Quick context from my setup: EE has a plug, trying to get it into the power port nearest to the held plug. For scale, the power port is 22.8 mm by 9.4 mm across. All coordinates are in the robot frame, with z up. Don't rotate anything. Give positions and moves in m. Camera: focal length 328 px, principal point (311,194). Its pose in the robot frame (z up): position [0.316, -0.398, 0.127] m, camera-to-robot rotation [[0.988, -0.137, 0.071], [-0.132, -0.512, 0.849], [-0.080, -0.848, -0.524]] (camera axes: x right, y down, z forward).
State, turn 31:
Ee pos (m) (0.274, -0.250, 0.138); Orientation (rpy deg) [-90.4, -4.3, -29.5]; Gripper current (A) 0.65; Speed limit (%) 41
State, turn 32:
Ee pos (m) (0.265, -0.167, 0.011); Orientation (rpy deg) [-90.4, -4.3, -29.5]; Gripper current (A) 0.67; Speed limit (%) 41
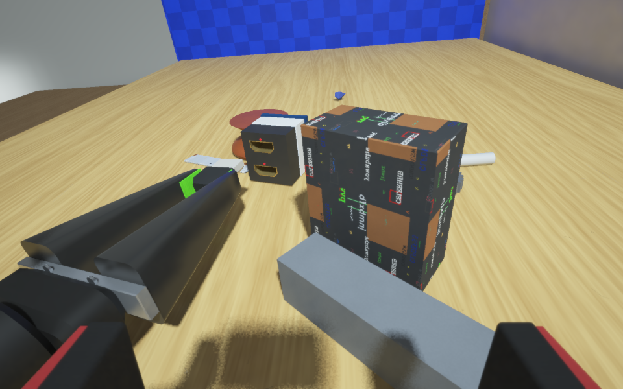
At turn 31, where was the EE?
(0.274, -0.250, 0.138)
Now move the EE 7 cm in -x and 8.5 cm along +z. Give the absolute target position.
(0.195, -0.167, 0.096)
